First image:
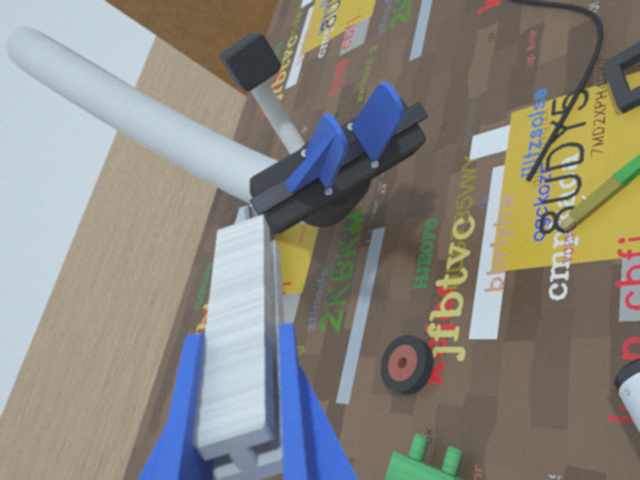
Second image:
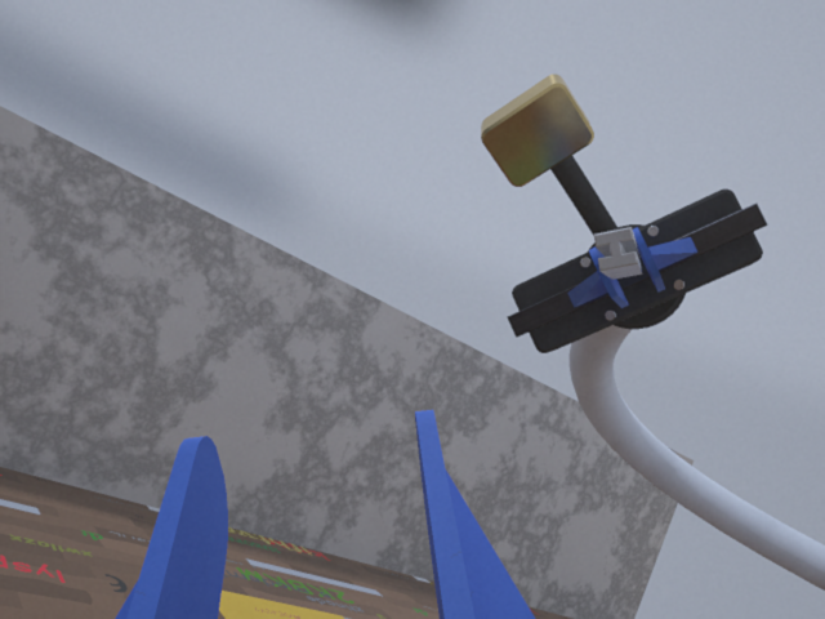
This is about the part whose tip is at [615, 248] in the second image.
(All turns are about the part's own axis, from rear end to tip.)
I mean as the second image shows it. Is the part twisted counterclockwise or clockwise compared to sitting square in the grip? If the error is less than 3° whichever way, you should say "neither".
clockwise

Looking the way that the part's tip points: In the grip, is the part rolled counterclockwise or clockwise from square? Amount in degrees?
counterclockwise, 14°
